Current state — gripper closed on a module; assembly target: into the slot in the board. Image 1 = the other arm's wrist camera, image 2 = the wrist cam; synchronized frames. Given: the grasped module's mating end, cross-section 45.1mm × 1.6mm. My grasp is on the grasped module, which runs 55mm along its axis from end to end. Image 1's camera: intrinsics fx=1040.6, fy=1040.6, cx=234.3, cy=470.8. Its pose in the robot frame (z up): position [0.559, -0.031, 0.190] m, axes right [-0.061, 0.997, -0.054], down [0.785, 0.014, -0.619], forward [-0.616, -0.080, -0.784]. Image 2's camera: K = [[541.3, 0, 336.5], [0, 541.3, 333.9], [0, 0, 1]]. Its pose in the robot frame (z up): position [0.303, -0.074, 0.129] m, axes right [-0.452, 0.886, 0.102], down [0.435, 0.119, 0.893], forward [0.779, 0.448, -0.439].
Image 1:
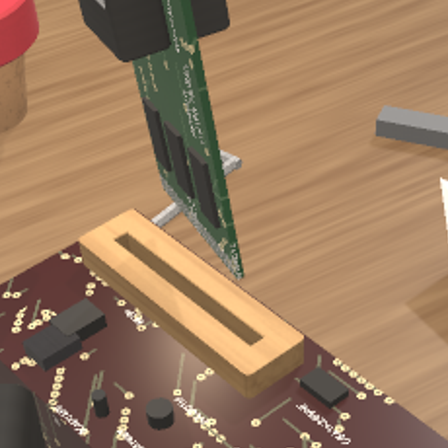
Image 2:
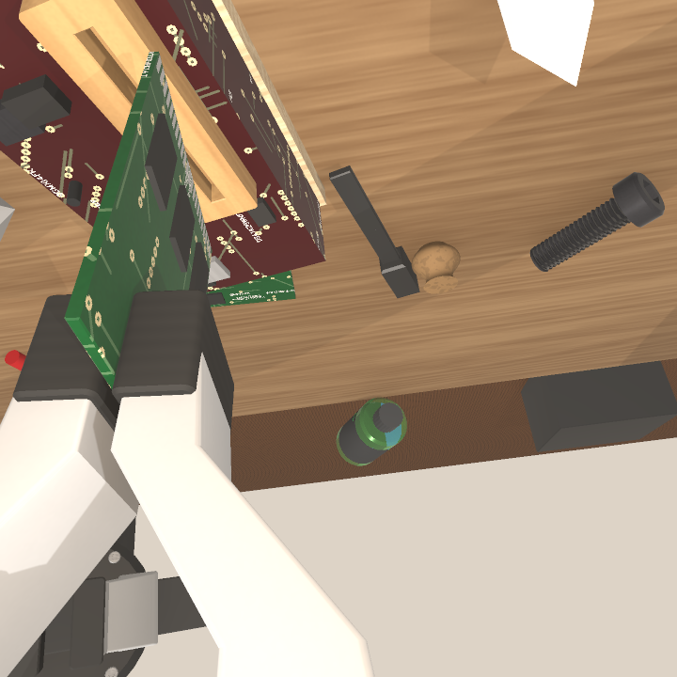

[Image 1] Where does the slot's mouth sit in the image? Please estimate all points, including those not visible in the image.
[185, 285]
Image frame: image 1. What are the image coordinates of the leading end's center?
[200, 230]
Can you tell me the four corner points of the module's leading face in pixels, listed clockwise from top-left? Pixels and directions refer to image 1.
[163, 189], [170, 187], [244, 277], [236, 279]
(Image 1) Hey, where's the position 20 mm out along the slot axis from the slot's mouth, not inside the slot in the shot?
[176, 210]
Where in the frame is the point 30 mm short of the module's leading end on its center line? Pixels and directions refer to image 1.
[170, 93]
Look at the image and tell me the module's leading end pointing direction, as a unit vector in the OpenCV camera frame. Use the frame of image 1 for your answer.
[0.17, 0.71, 0.68]
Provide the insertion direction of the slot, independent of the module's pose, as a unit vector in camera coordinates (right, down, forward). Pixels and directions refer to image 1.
[0.05, 0.62, 0.78]
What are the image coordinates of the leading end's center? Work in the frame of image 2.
[186, 167]
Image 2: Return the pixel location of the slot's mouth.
[163, 131]
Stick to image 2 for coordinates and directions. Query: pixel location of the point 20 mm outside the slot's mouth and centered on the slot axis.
[159, 207]
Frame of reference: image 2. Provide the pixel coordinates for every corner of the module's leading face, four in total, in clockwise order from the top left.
[149, 53], [159, 53], [211, 249], [204, 249]
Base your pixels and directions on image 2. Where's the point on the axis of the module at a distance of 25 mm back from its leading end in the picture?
[168, 260]
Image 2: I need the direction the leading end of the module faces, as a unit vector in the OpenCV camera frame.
[-0.05, -0.81, 0.59]
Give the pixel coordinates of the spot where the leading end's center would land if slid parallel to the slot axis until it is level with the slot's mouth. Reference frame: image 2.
[187, 123]
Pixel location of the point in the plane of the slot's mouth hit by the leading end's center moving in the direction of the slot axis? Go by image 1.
[205, 273]
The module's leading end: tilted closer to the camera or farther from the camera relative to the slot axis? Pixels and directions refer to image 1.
Closer
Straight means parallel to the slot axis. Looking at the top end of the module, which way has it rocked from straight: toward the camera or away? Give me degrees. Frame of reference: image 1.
Away from the camera, 9°
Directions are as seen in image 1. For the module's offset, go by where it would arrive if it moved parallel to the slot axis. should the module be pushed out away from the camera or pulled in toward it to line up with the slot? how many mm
pulled in toward the camera, 3.3 mm
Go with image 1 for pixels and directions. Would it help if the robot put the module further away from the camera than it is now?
No
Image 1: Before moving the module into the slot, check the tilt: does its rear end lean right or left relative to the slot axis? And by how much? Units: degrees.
Left, 6°
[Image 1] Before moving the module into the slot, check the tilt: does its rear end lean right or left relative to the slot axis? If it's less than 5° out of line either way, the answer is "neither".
Left
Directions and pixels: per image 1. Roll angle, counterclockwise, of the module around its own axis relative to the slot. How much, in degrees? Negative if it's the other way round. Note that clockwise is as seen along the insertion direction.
-18
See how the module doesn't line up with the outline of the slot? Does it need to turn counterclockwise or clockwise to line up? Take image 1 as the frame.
counterclockwise
